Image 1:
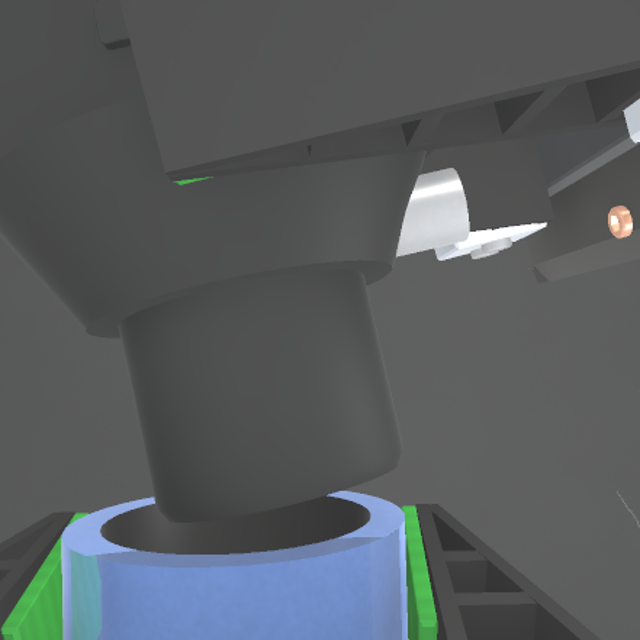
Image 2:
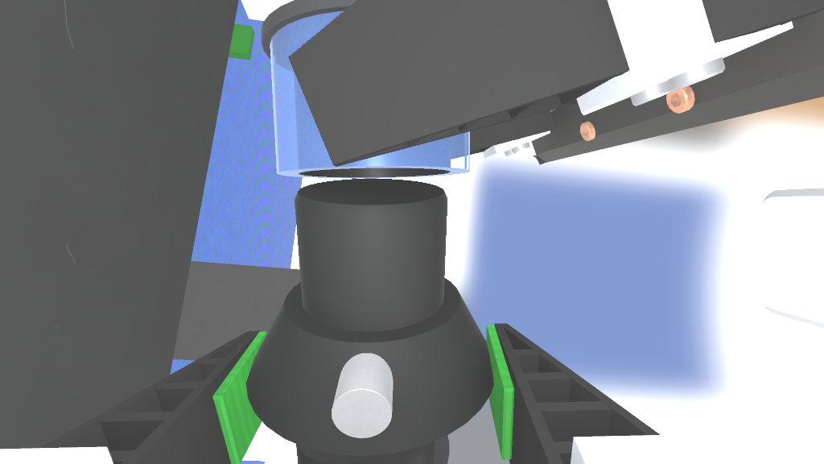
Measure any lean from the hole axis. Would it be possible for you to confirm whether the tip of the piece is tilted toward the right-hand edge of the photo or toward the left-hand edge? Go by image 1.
It is tilted toward the right-hand edge.
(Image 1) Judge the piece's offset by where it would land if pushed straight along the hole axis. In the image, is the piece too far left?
No
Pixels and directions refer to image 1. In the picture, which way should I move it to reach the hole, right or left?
left
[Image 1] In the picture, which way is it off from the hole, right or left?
right
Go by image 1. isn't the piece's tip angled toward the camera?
yes
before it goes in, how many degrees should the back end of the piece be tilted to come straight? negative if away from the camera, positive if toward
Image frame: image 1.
+3°
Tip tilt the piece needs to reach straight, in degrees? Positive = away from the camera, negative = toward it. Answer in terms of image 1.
+3°
